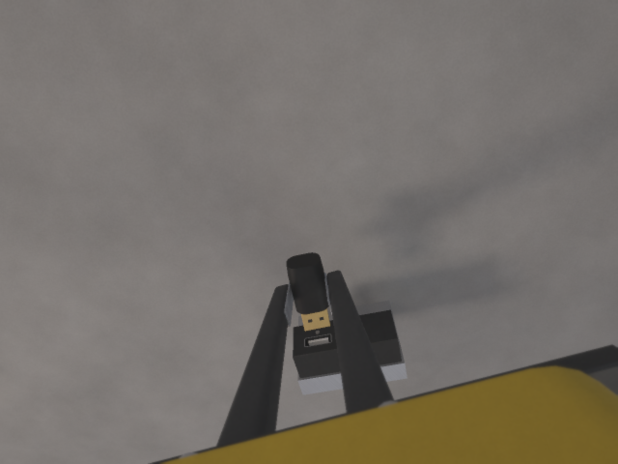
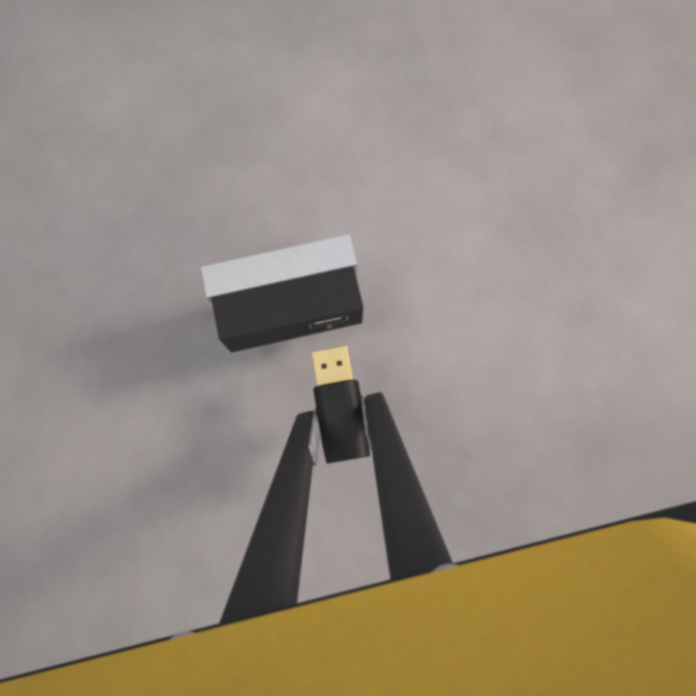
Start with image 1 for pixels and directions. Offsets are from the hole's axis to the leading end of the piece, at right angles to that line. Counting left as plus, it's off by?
-1.7 mm
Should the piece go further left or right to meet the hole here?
left
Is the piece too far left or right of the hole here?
right
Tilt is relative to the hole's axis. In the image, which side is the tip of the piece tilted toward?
Left
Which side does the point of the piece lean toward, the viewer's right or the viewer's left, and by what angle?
The viewer's left, 3°
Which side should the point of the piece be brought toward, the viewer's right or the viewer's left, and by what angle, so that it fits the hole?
The viewer's right, 3°
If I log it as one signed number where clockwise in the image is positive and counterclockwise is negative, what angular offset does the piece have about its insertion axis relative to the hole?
-5°
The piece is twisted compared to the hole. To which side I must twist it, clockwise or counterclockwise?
Clockwise
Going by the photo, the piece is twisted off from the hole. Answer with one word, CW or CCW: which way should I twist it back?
CW
